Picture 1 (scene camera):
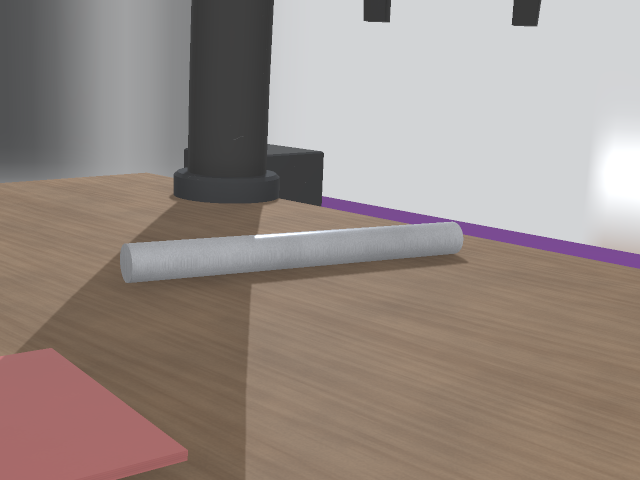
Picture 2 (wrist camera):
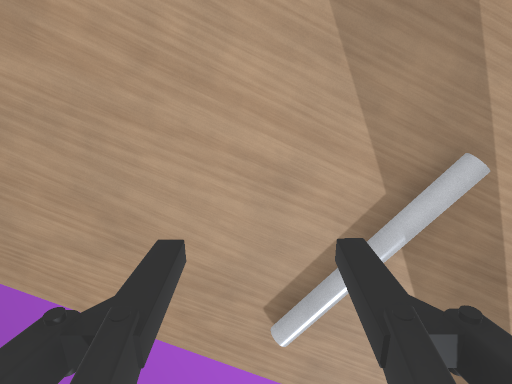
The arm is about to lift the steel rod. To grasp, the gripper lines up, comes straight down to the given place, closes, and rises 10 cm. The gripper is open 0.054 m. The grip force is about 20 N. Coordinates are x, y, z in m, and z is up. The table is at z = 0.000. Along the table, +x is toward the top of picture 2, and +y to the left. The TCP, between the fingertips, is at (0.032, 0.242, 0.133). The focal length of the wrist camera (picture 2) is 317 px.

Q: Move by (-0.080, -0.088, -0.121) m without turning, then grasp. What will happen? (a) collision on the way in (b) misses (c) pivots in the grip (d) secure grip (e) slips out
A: e
